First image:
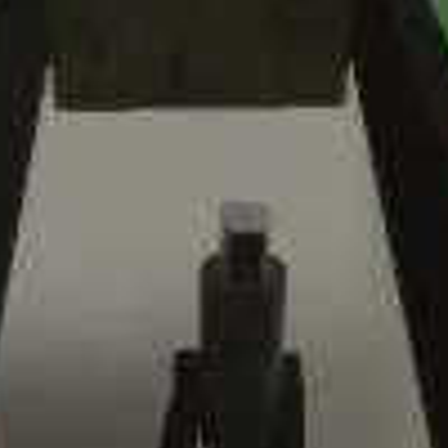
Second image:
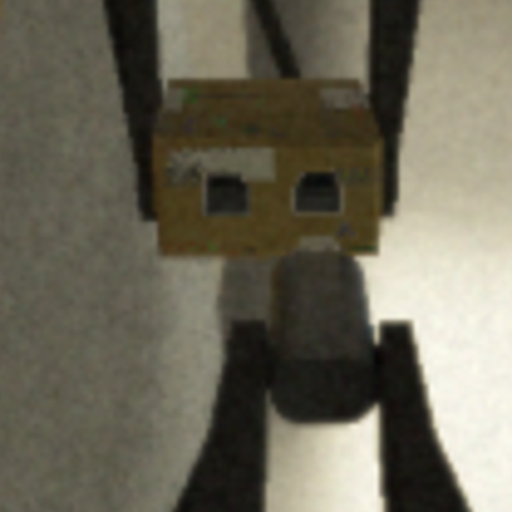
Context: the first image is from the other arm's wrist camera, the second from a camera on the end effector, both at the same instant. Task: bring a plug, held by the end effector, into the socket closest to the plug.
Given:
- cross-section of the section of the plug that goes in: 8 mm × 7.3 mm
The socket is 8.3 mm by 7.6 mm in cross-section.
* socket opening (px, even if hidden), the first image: [260, 75]
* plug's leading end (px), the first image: [246, 216]
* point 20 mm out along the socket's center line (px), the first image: [258, 177]
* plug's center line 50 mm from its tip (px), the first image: [236, 424]
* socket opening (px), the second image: [318, 193]
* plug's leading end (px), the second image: [316, 256]
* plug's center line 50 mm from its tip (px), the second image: [324, 384]
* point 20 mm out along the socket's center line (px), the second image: [323, 226]
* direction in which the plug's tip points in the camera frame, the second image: [-0.07, -0.42, 0.90]
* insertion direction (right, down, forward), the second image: [-0.10, -0.42, 0.90]
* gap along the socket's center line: 3.0 cm
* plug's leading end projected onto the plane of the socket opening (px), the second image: [309, 203]
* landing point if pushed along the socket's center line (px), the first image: [248, 67]
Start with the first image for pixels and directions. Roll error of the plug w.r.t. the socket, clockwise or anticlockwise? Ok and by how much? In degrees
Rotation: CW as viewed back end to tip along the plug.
Hard to tell from this view: probably between 10° clockwise and 18° anticlockwise. I'd look again from closer, or from another side.
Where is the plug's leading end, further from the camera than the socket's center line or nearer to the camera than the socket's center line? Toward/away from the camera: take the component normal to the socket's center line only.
further
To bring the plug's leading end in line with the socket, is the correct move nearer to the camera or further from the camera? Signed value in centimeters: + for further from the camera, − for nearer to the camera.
-0.2
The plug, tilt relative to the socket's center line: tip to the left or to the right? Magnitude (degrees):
right, 2°
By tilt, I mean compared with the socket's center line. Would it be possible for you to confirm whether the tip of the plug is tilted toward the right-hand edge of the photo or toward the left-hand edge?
It is tilted toward the right-hand edge.
